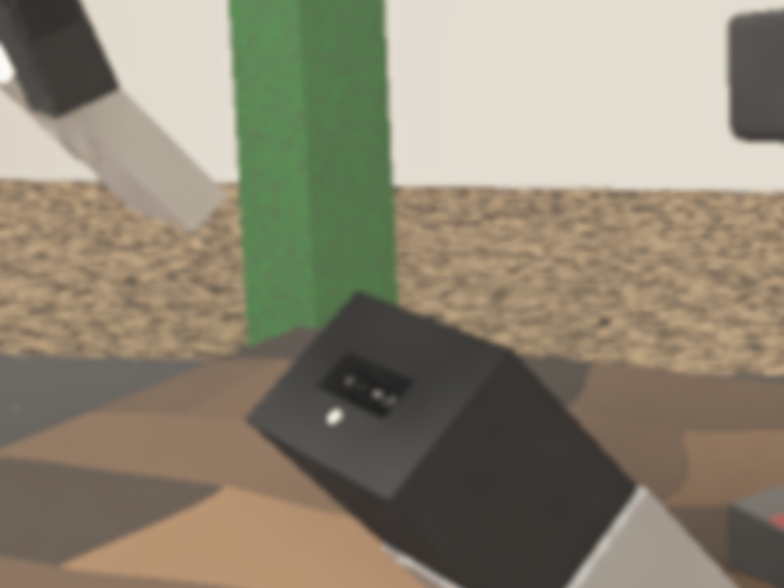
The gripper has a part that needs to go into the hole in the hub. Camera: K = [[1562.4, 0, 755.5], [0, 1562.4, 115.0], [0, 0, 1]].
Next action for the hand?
It's lined up and straight, so push it straight in.
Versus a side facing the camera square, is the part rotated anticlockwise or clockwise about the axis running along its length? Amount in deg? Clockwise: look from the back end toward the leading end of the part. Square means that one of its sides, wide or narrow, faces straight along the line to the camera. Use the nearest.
10° anticlockwise
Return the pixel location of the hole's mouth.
(364, 384)
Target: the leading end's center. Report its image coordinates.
(181, 204)
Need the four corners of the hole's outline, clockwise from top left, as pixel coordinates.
(347, 350), (415, 380), (383, 420), (315, 387)
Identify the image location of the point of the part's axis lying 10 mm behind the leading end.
(129, 154)
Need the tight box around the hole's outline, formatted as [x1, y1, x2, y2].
[315, 350, 415, 420]
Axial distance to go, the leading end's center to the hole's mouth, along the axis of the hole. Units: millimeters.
40.4 mm
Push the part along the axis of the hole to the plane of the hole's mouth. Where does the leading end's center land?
(364, 384)
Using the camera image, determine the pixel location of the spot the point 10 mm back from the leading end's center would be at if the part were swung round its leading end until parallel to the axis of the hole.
(129, 154)
